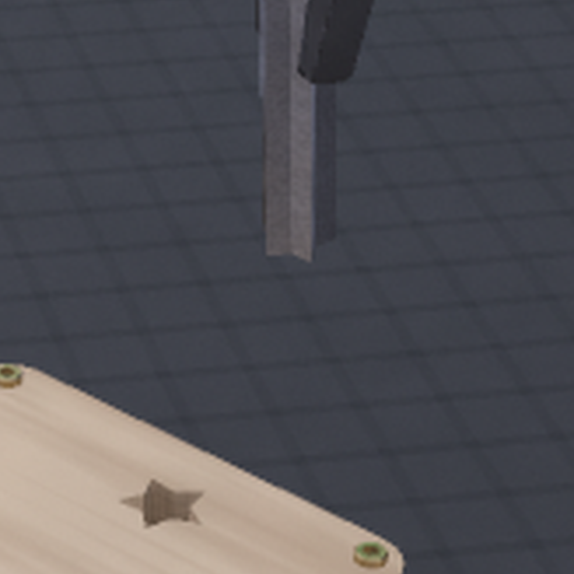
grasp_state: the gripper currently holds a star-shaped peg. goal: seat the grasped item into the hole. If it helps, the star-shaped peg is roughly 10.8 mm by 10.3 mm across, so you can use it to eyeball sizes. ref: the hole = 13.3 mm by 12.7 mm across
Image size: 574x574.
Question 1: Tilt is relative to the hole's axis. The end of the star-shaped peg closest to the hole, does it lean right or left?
It leans right.
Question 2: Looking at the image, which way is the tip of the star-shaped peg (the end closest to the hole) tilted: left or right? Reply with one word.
right
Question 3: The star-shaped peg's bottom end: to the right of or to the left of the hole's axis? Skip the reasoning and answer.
Right
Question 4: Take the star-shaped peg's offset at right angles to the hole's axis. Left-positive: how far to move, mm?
16.5 mm
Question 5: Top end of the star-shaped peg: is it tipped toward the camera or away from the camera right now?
toward
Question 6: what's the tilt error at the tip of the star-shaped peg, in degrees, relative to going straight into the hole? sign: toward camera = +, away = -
-9°
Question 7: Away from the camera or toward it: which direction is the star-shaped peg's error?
Away from the camera.
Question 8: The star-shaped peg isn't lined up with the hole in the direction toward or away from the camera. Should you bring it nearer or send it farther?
Nearer
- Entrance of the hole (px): [163, 504]
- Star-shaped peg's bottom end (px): [296, 240]
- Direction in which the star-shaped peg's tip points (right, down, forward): [0.07, 0.80, 0.59]
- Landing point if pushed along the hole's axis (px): [280, 441]
